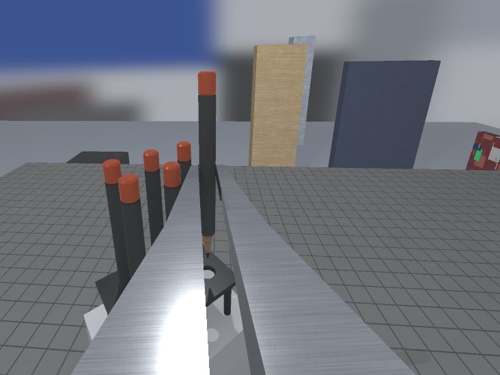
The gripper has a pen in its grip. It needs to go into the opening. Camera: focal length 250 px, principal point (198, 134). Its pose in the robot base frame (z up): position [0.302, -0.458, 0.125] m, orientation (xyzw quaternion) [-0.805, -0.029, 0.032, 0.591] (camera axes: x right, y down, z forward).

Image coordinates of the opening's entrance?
(207, 271)
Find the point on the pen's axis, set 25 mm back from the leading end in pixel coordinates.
(207, 225)
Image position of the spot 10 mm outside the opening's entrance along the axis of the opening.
(207, 259)
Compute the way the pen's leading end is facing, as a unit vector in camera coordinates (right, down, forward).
[0.02, 0.95, 0.32]
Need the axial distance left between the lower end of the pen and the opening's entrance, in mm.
14.5
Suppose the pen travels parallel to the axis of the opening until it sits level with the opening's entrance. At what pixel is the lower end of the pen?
(207, 275)
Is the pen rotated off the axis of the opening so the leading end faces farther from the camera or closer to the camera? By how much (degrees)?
1.5° farther
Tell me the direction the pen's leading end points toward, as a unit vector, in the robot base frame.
[0.00, 0.03, -1.00]
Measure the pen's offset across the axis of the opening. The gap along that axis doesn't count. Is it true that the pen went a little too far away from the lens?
No
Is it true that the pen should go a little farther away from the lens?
Yes
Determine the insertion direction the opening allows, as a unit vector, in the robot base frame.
[0.00, 0.00, -1.00]
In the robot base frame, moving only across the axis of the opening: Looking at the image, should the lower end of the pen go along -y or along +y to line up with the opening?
+y
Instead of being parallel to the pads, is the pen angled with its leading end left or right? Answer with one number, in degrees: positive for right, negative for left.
-1.0
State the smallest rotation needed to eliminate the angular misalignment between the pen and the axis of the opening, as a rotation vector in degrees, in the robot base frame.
[-1, 0, 0]
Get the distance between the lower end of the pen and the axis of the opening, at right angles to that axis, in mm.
2.8
